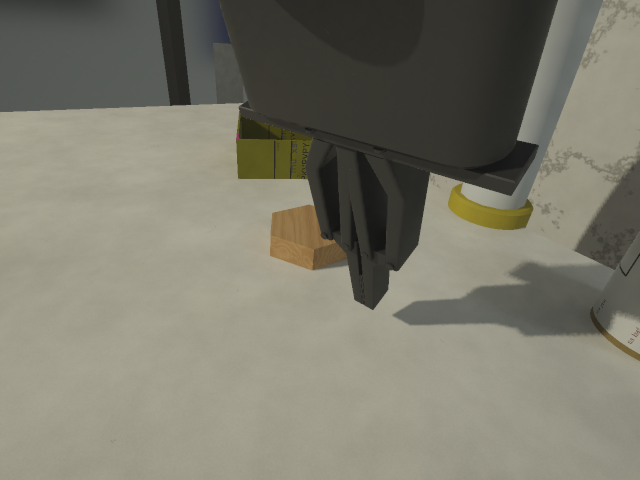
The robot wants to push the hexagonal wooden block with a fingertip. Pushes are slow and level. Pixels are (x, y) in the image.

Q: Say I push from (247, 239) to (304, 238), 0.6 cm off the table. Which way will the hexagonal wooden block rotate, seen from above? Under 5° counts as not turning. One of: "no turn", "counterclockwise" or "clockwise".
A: no turn
